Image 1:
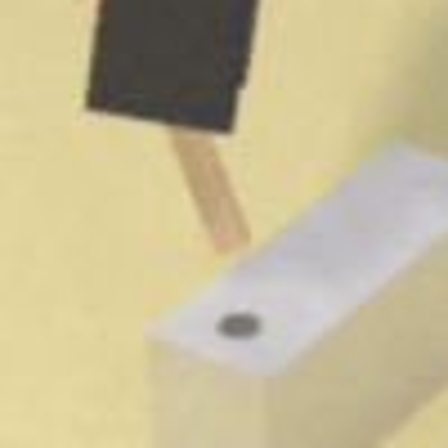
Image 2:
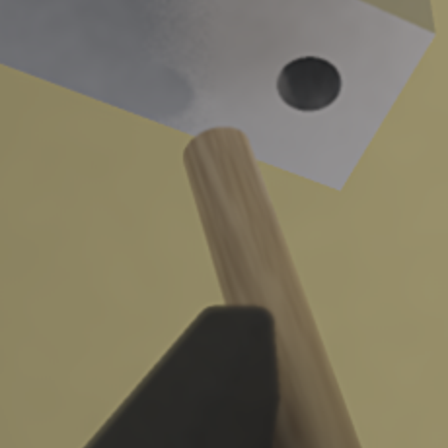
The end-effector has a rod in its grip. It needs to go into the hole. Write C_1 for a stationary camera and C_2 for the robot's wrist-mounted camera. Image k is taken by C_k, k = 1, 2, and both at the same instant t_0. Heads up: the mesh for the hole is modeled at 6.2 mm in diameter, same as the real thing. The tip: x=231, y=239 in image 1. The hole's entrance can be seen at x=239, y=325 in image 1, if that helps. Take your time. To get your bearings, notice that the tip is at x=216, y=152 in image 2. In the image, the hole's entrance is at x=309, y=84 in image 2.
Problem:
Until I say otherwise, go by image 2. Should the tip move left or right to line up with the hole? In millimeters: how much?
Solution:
right, 7.6 mm

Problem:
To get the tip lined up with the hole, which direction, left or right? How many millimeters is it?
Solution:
right, 7.6 mm

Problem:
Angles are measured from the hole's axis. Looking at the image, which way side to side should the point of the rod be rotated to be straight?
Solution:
Right

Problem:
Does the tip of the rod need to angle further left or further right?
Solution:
Further right

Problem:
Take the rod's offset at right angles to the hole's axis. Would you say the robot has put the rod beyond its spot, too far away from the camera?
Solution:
Yes

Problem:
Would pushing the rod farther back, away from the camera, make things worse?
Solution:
Yes

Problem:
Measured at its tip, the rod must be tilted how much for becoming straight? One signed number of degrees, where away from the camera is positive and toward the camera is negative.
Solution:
+8°

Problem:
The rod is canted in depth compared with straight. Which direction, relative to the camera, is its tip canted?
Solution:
Toward the camera
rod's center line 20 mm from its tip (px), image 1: x=192, y=141
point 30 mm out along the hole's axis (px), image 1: x=228, y=136
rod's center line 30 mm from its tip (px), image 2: x=302, y=413
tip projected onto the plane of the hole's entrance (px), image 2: x=225, y=105
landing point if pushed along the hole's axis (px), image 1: x=234, y=291

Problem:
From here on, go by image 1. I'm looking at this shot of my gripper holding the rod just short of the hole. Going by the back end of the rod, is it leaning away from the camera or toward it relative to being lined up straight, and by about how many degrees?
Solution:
Toward the camera, 14°

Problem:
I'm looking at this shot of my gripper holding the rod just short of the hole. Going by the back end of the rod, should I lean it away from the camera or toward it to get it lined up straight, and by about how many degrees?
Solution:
Away from the camera, 14°
